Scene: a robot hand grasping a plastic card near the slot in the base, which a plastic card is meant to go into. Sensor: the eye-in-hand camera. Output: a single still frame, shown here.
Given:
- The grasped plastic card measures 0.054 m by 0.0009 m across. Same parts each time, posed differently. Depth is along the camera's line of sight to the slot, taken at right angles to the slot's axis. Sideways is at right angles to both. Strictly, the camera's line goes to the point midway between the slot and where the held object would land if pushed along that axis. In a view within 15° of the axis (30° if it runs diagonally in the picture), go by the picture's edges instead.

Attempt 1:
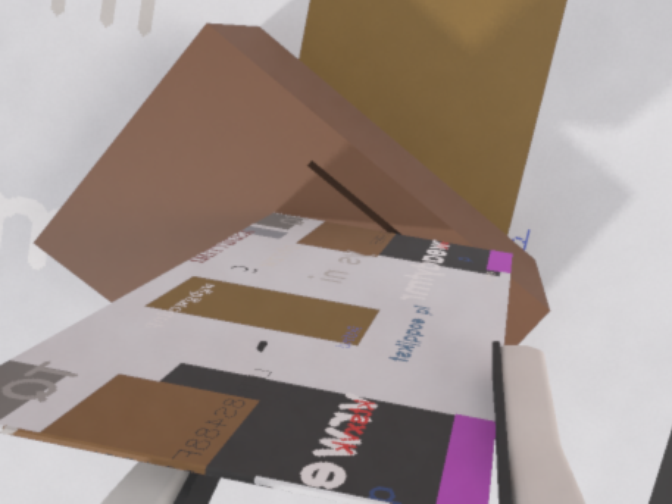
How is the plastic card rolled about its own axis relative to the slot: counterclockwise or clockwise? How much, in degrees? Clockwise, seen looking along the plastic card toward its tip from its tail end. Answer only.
Counterclockwise, 32.5°
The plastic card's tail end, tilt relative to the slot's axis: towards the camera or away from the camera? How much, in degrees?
Towards, 0.7°
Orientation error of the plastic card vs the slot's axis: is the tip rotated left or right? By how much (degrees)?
Right, 5.7°
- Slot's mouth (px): (403, 240)
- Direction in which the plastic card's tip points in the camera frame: [0.09, -0.12, 0.99]

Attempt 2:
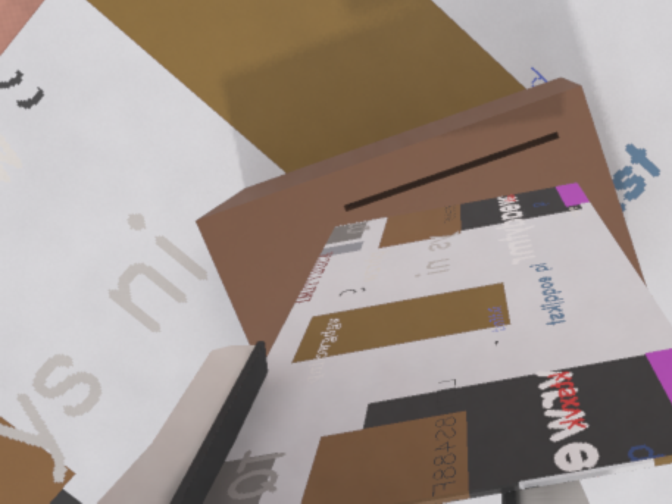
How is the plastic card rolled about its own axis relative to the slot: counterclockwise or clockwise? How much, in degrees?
Clockwise, 9.0°
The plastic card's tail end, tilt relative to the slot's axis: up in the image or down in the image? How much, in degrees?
Down, 3.5°
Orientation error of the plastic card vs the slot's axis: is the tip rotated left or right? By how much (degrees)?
Left, 1.4°
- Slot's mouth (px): (450, 172)
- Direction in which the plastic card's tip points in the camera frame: [-0.02, -0.23, 0.97]

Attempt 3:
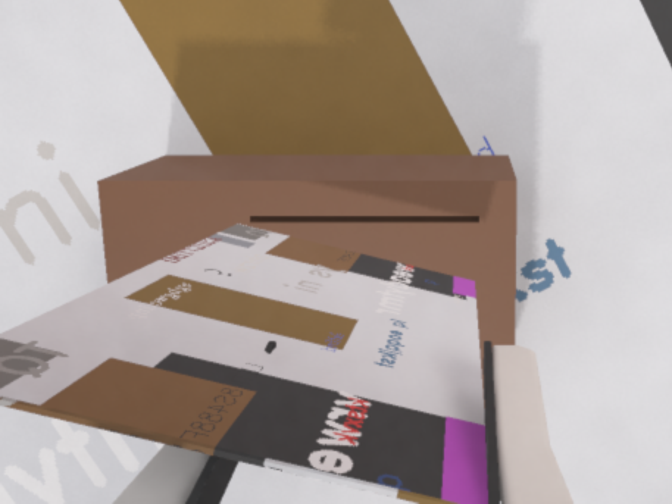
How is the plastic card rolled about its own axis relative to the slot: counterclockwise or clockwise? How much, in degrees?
Clockwise, 14.0°
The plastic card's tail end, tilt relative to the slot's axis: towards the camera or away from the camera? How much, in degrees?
Towards, 6.4°
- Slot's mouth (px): (364, 219)
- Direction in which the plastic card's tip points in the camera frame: [-0.01, -0.05, 1.00]
